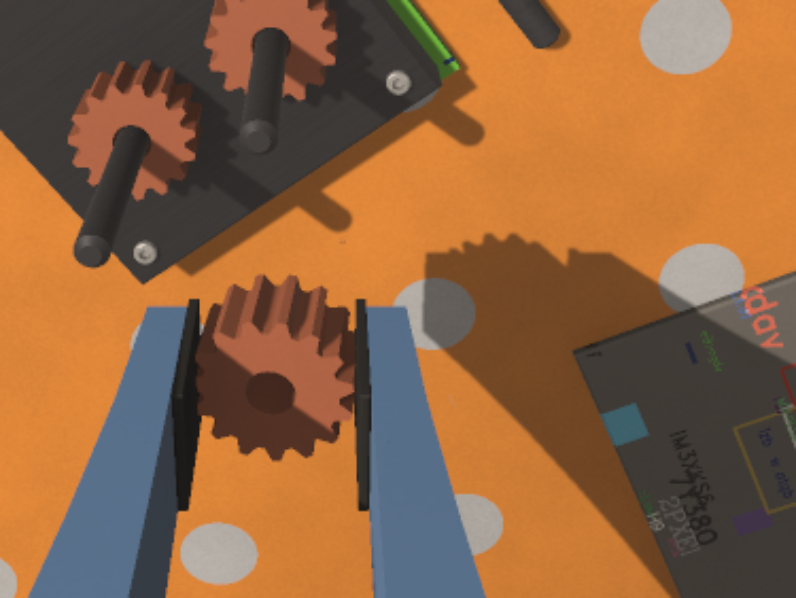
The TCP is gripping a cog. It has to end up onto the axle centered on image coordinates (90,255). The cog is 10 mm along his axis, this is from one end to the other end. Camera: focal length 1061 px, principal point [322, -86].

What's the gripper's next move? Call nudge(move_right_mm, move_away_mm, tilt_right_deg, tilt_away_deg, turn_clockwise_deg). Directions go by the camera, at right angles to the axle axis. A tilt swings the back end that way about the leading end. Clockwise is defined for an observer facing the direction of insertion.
nudge(-27.6, -4.2, 6, -2, 0)
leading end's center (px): [281, 341]
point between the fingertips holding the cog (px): [278, 351]
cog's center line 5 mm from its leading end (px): [276, 367]
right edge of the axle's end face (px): [101, 258]
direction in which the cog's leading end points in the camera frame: [0.11, -0.29, 0.95]
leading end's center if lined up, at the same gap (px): [82, 276]
